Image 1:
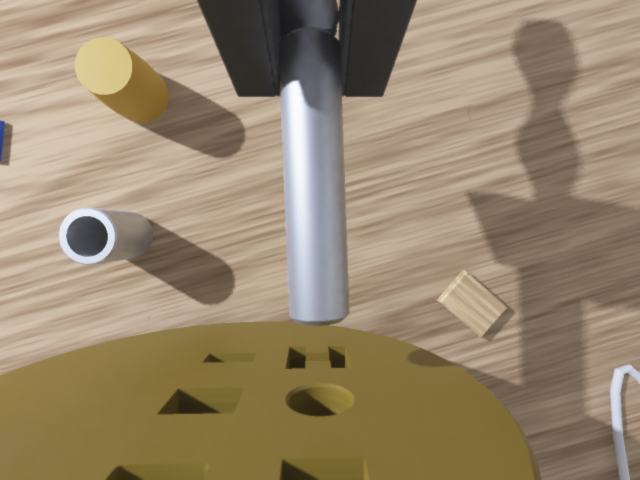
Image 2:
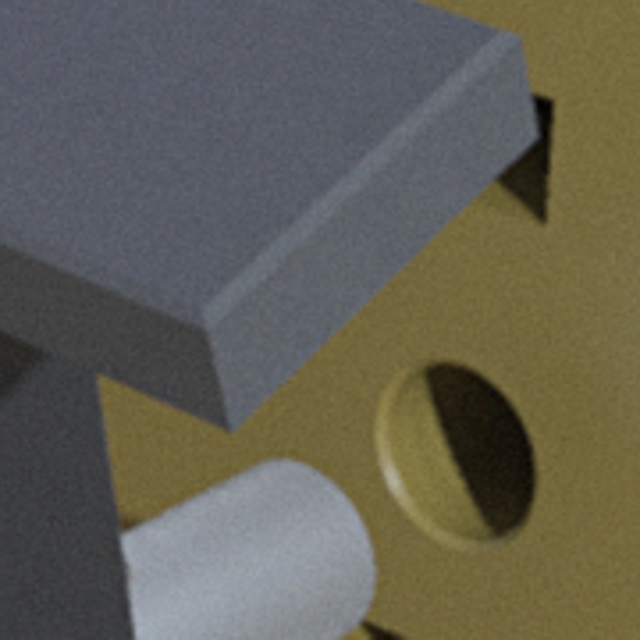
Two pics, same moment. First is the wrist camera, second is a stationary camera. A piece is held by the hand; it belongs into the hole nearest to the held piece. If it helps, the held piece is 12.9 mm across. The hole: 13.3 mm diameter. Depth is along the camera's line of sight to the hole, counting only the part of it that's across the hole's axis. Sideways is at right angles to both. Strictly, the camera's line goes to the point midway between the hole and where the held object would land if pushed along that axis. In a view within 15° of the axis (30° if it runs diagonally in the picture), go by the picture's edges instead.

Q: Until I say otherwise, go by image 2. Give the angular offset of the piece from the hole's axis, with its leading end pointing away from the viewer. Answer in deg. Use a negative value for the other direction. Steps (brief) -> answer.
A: If it were straight, the piece would be seen about 45° from end-on
It's seen about 44° from end-on
Its tail end leans 45 - 44 = 1° toward the viewer, so its leading end points away from the viewer
=> 1
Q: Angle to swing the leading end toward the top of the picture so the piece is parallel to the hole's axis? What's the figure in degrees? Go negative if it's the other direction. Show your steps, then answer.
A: Leading end at [310, 543]
10 mm back along its center line: [220, 593]
If it were straight, that would be at [216, 590]
The difference has a component of 4.0 px toward the bottom of the picture
At about 15.16 px/mm, that's 4.0 / 15.16 = 0.3 mm
Its tail end leans asin(0.3 / 10) = 2° that way, so its leading end points toward the top of the picture
=> -2
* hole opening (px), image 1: [319, 398]
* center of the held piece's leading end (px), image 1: [319, 319]
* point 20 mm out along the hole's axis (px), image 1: [319, 303]
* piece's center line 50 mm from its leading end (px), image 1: [310, 82]
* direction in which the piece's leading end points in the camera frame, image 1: [0.04, 1.00, 0.03]
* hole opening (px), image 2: [455, 455]
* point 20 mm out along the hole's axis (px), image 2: [278, 543]
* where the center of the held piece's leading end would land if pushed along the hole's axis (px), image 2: [454, 471]
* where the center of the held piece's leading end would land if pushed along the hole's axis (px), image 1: [319, 395]
